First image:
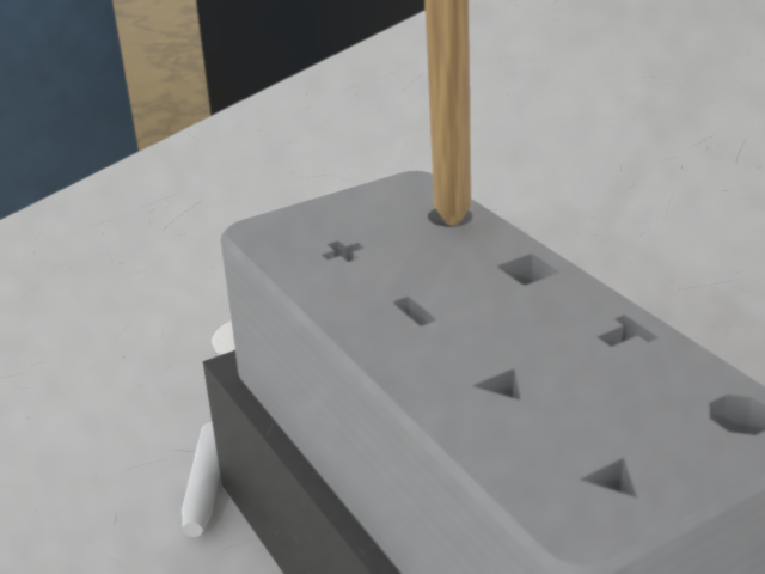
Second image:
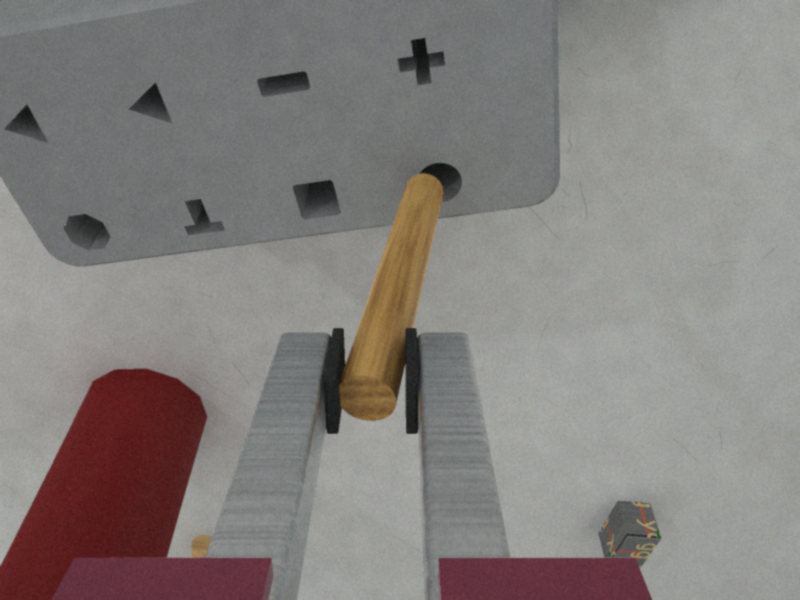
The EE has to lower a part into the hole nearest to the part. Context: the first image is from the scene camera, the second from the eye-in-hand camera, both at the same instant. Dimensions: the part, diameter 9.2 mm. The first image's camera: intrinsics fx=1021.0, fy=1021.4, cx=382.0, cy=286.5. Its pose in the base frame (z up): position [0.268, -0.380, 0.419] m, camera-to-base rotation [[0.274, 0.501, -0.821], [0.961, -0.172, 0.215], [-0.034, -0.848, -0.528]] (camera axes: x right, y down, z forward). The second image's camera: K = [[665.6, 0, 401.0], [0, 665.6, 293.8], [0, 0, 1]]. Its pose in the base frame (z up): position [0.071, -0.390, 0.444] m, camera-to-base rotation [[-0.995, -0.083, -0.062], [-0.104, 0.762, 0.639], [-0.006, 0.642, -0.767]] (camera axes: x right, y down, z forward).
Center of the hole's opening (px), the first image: (450,216)
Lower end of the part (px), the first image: (453,220)
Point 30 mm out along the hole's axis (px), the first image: (450,102)
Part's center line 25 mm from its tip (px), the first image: (450,134)
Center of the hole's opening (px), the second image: (439,183)
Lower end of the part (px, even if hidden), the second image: (427,181)
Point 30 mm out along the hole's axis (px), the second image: (444,255)
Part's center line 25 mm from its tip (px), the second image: (413,230)
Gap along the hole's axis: 0.5 mm
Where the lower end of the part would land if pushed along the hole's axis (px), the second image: (426,180)
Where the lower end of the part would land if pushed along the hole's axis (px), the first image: (453,222)
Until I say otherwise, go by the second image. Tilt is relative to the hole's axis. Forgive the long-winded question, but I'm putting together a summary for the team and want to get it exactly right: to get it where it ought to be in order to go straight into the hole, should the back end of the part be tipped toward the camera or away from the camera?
Away
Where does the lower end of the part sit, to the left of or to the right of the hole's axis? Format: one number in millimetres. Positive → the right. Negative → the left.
-3.0
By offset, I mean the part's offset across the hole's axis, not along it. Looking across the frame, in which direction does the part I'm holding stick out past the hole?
To the left.
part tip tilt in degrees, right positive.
8
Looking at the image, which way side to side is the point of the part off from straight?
Right
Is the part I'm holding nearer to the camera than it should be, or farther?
It's nearer than it should be.
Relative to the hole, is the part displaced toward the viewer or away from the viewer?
Toward the viewer
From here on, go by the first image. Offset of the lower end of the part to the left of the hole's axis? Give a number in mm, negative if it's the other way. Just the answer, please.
-0.7
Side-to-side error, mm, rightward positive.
0.7 mm
